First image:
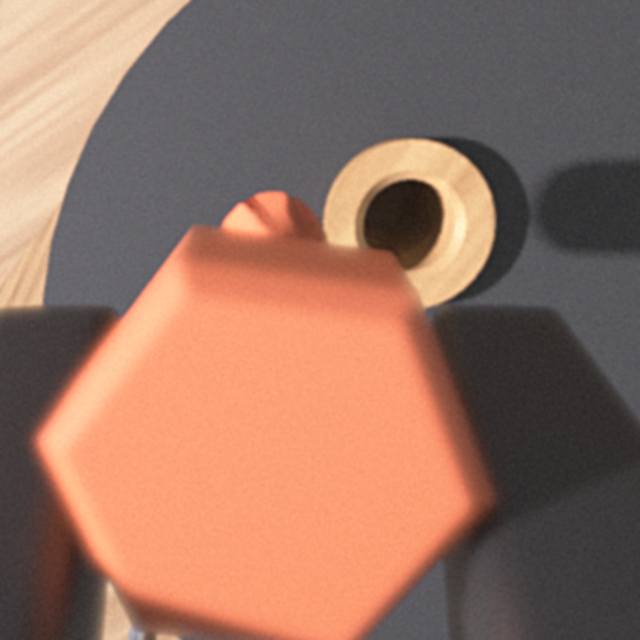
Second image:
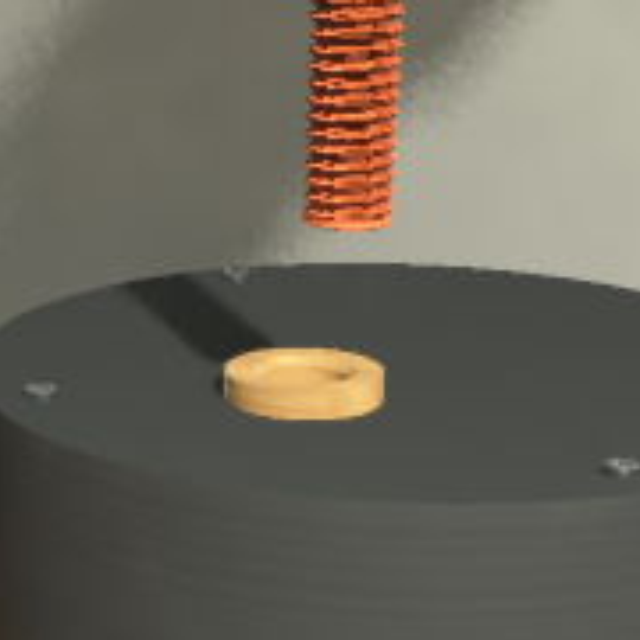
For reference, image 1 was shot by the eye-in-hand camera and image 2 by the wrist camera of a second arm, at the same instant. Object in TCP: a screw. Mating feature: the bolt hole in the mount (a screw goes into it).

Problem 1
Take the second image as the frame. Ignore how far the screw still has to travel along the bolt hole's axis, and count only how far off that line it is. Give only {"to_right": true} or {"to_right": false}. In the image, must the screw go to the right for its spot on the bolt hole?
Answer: {"to_right": false}
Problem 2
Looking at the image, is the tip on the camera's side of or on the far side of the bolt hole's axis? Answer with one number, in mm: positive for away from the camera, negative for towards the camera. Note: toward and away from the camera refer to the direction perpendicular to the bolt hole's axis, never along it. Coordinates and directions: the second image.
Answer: -17.5
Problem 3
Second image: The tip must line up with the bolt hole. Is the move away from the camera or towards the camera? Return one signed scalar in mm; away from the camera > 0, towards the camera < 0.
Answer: 17.5
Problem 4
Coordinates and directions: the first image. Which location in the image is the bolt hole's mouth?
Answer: (409, 226)
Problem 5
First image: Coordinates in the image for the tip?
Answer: (273, 246)
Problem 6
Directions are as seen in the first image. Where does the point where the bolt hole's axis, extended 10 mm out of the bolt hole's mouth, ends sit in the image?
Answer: (420, 238)
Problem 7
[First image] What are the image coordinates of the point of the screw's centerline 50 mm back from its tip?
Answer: (270, 376)
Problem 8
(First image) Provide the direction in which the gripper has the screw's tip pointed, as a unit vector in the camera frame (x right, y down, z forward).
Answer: [0.00, -0.30, 0.96]
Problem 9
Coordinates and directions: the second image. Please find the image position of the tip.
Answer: (346, 221)
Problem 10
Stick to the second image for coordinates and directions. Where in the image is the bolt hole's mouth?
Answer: (304, 369)
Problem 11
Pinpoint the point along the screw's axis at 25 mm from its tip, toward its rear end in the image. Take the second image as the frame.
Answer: (356, 8)
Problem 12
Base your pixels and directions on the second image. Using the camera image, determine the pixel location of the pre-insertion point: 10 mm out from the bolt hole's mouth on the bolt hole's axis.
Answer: (307, 296)
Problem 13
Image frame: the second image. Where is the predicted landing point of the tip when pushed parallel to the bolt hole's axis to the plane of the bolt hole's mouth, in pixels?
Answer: (338, 406)
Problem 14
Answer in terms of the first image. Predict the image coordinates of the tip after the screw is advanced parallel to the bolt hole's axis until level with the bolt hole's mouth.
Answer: (273, 217)
